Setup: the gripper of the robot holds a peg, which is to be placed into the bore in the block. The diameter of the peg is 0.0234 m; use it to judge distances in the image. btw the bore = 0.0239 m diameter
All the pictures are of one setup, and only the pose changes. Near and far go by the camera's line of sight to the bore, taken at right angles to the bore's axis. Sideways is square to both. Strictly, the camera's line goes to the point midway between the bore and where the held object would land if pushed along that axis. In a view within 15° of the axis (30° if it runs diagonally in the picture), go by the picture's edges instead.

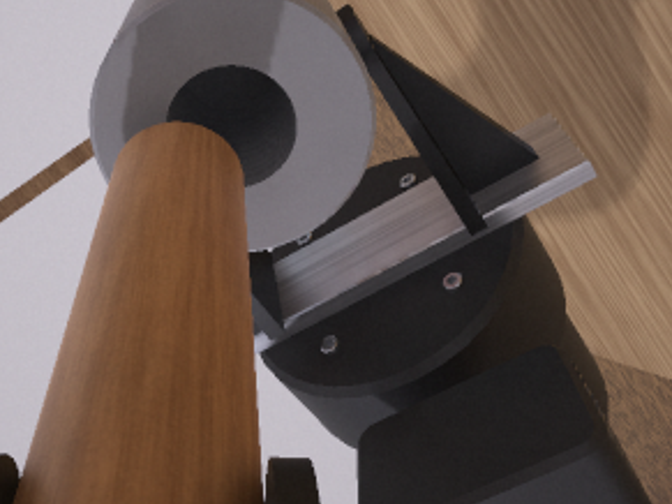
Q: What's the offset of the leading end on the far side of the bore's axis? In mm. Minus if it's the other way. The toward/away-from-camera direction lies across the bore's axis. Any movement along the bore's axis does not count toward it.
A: 8.6
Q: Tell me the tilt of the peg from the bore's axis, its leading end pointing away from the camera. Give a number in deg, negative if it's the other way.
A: -1
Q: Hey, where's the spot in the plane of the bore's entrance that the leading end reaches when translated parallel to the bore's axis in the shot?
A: [180, 168]

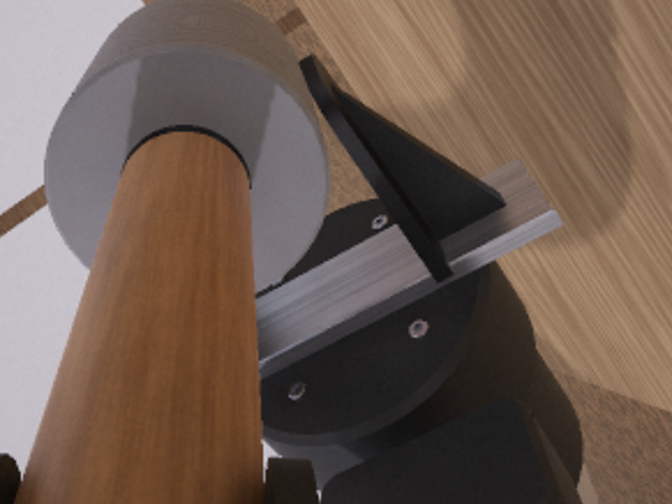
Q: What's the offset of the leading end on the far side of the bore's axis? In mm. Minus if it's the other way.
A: 0.0
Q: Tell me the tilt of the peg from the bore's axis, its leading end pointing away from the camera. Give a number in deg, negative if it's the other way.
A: 0
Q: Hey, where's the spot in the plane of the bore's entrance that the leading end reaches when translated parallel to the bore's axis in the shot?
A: [185, 186]

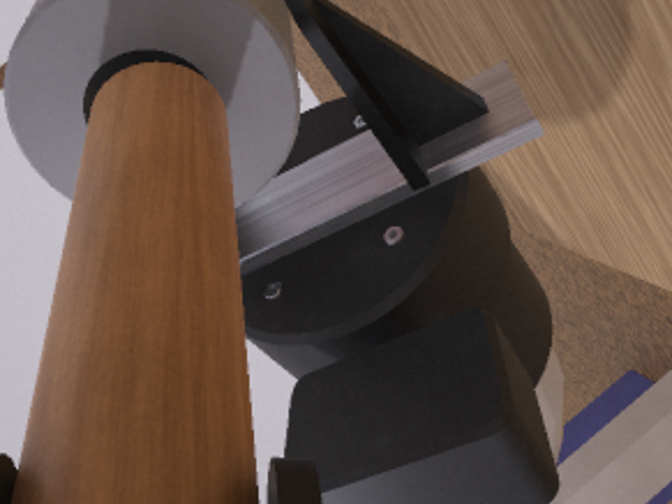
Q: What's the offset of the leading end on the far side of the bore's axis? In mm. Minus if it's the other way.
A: -0.9
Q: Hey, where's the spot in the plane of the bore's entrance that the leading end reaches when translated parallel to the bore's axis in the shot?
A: [161, 108]

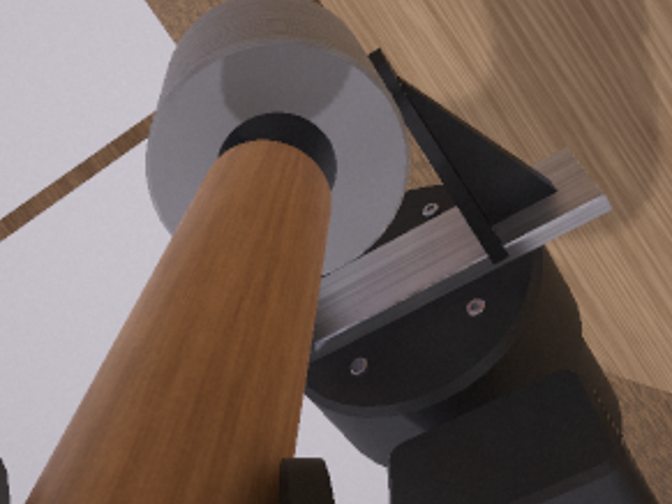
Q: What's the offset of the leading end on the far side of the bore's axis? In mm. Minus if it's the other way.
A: -0.6
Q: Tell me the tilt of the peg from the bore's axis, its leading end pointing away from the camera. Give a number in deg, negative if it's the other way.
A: 2
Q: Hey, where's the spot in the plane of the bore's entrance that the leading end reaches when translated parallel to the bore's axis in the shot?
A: [264, 168]

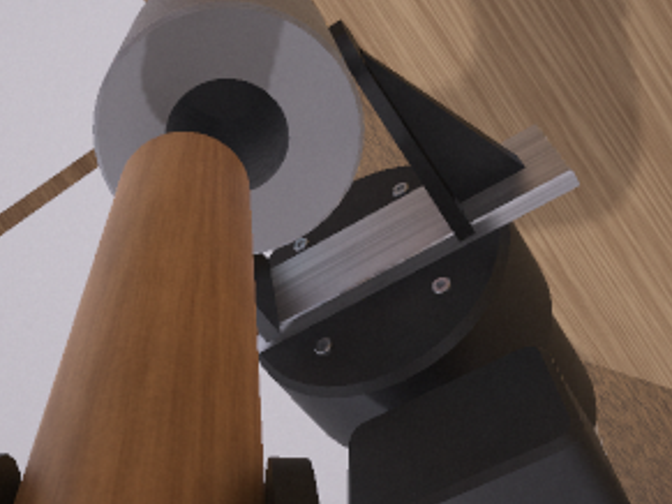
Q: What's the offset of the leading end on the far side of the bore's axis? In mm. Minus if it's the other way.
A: 6.0
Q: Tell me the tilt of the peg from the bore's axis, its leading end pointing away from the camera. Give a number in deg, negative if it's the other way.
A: 0
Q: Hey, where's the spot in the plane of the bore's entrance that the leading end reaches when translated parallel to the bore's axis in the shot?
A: [188, 164]

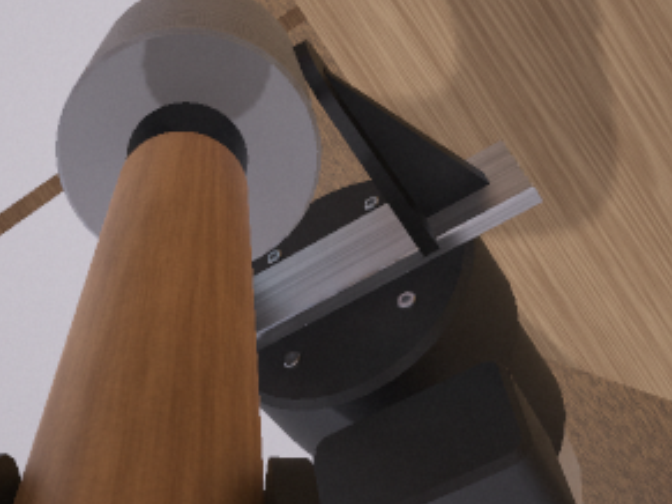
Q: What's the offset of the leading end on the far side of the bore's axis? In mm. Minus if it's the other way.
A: 0.1
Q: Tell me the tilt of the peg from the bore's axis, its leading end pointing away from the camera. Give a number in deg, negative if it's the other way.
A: 0
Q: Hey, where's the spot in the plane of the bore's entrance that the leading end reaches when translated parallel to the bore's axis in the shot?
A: [187, 160]

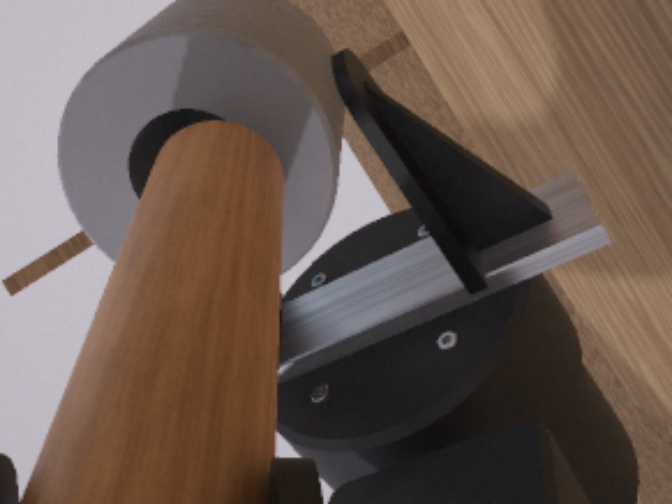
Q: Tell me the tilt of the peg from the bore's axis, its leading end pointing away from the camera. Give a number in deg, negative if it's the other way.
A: 0
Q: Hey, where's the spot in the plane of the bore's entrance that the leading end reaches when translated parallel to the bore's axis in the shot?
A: [220, 174]

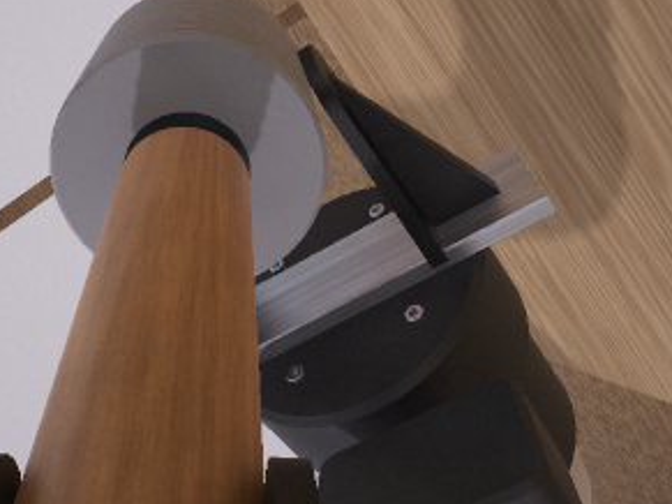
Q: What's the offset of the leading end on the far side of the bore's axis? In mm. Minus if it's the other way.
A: -0.2
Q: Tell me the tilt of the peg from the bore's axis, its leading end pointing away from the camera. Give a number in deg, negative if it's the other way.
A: 0
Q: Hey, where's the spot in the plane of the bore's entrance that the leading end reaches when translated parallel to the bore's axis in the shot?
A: [187, 171]
